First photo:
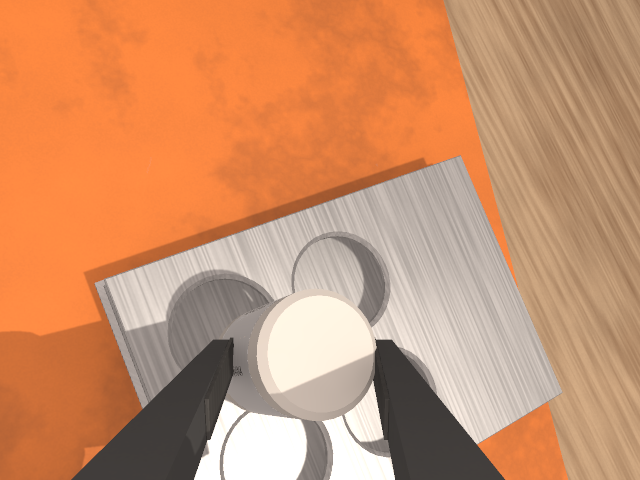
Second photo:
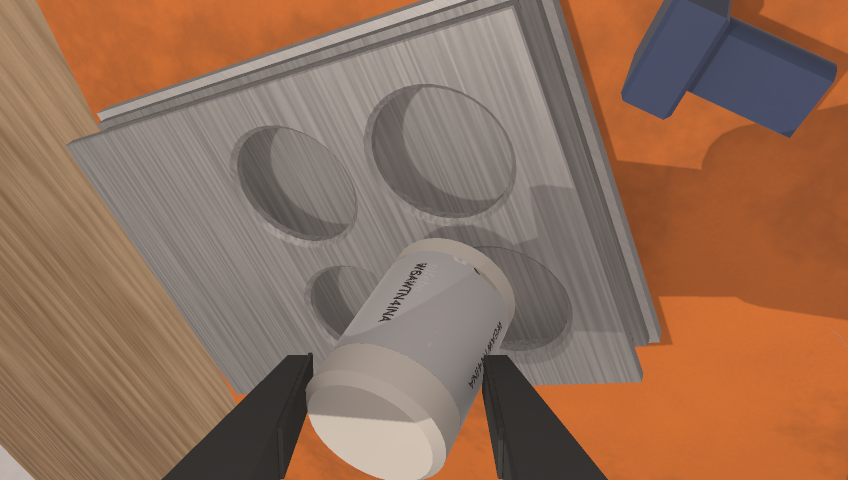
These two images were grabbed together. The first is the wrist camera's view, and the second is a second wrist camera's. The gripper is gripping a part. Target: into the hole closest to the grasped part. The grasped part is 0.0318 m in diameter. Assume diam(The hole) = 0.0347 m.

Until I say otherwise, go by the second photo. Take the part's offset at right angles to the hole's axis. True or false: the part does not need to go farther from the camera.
False
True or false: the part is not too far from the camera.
True
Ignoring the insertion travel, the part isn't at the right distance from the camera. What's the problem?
It's too close to the camera.
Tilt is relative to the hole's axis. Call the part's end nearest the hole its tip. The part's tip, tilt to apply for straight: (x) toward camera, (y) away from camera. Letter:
y
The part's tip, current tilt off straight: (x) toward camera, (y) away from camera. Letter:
x
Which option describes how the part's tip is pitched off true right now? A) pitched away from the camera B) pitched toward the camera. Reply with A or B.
B
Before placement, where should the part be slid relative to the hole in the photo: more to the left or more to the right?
It should be slid more to the right.
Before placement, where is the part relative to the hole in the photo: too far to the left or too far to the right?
It's too far to the left.
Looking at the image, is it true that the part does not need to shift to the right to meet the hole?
No
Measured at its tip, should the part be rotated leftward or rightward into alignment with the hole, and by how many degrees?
Leftward, 3°
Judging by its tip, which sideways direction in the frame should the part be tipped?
Left
